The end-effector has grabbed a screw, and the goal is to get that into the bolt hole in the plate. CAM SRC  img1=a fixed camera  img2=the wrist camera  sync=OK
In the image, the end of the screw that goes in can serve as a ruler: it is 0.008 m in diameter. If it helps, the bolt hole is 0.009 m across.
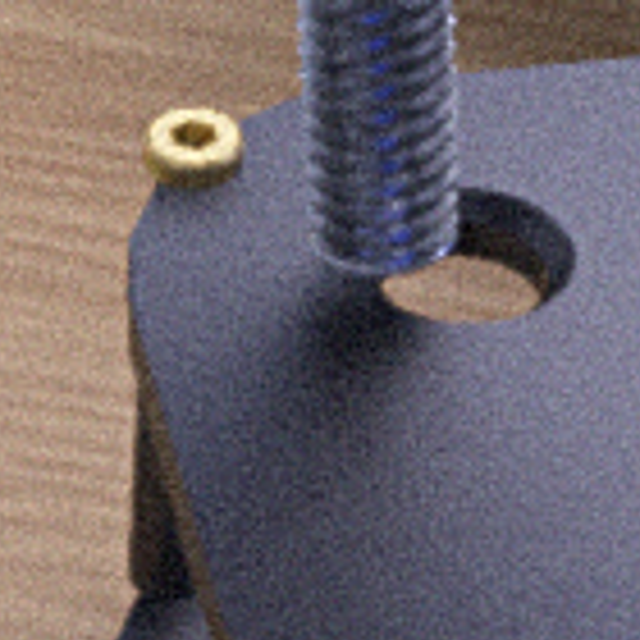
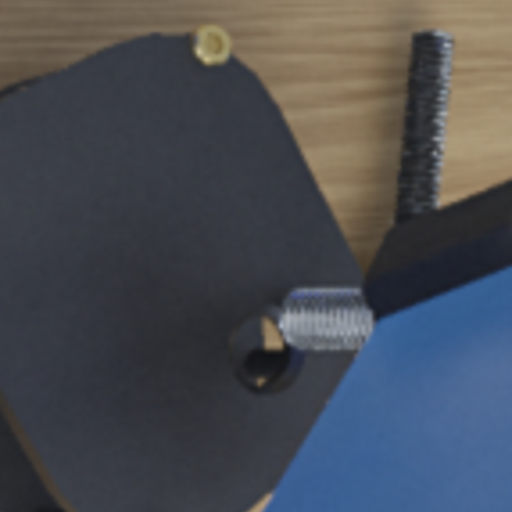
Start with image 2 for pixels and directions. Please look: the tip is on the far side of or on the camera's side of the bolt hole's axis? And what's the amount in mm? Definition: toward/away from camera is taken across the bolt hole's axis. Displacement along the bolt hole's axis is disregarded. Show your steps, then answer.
Image 2: tip at [301, 317], bolt hole at [268, 350]
Image 1: tip at [382, 241], bolt hole at [465, 253]
Let g be the gap along the axis, d the offset away from image 2's camera, and s the offset downward in image 2
s ≈ -4.0 mm
In image 2 it looks 4.3 mm out along the axis: 0.52 g + 0.86 d + 0.02 s = 4.3
In image 1 it looks 0.3 mm out along the axis: 0.8 g + 0.14 d + 0.59 s = 0.3
Solving: g = 2.7 mm, d = 3.4 mm
Answer: far side, 3.4 mm
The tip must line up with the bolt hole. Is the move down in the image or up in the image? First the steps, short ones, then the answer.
Tip at [301, 317], bolt hole at [268, 350]
Gap along the axis ≈ 2.6 mm
Pushed straight in, it lands at [290, 318]
Its miss has a component of 30.4 px up in the image
Scale that way ≈ 7.67 px/mm
Offset = 30.4 / 7.67 = 4.0 mm
Answer: down
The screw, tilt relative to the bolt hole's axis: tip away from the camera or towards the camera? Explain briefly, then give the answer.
Tip at [301, 317]
10 mm back along its center line: [352, 319]
If it were straight, that would be at [344, 314]
The difference has a component of 8.5 px away from the camera
At about 6.56 px/mm, that's 8.5 / 6.56 = 1.3 mm
Its tail end leans asin(1.3 / 10) = 7° that way, so its tip points towards the camera
Answer: towards
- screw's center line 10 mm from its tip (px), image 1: [377, 71]
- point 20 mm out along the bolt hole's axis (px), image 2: [355, 346]
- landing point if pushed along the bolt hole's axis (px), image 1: [378, 281]
